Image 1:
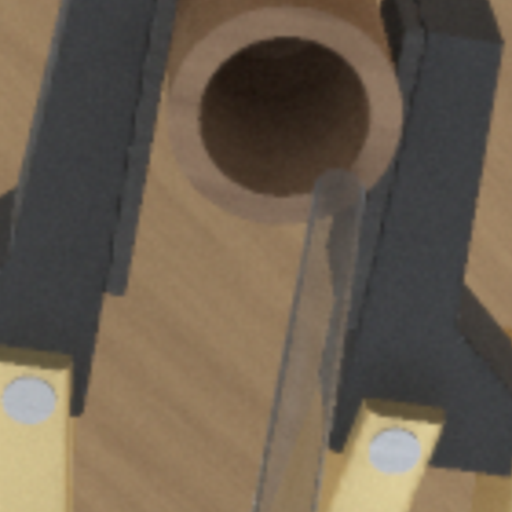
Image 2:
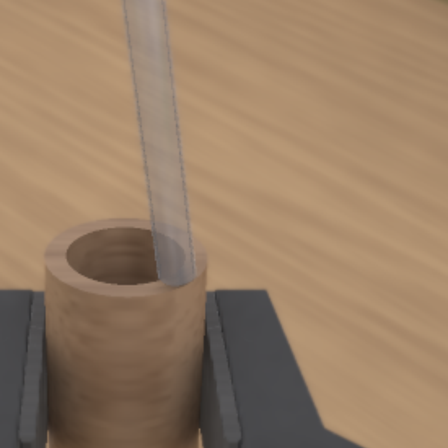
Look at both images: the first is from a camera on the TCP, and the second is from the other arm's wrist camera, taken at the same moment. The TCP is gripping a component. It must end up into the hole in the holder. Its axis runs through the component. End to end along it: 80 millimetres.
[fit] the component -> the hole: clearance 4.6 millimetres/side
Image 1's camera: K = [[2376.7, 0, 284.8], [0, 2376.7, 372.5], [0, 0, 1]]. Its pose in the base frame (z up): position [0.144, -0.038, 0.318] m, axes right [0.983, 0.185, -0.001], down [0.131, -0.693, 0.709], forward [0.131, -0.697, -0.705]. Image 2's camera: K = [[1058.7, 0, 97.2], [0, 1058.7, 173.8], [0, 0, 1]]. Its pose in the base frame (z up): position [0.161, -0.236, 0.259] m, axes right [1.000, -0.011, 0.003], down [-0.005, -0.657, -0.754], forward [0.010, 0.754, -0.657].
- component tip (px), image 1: [339, 192]
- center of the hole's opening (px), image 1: [284, 118]
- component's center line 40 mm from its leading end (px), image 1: [289, 481]
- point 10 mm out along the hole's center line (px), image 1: [291, 170]
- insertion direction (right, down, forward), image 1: [-0.05, -0.48, 0.88]
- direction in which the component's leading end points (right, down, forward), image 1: [0.10, -0.53, 0.84]
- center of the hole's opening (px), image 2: [125, 254]
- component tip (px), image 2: [177, 274]
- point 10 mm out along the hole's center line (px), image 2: [126, 173]
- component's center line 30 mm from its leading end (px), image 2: [144, 11]
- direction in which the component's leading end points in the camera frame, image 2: [0.14, 0.86, 0.49]
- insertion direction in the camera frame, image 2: [0.00, 0.91, 0.41]
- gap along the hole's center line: 0.5 mm
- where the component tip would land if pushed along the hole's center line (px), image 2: [177, 278]
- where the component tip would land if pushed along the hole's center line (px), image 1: [339, 189]
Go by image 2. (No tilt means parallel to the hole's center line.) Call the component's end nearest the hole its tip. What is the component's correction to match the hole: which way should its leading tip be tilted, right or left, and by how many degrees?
Left, 7.6 degrees
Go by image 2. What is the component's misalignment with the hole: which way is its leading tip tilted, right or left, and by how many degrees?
Right, 7.6 degrees
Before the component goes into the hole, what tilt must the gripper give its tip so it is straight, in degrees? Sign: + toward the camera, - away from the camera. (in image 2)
+5.5°
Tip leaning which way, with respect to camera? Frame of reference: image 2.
Away from the camera.
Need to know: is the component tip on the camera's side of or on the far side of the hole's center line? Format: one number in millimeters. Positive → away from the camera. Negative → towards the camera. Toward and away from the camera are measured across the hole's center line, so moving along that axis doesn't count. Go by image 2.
-4.9
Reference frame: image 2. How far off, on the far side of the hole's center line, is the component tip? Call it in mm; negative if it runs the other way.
-4.9
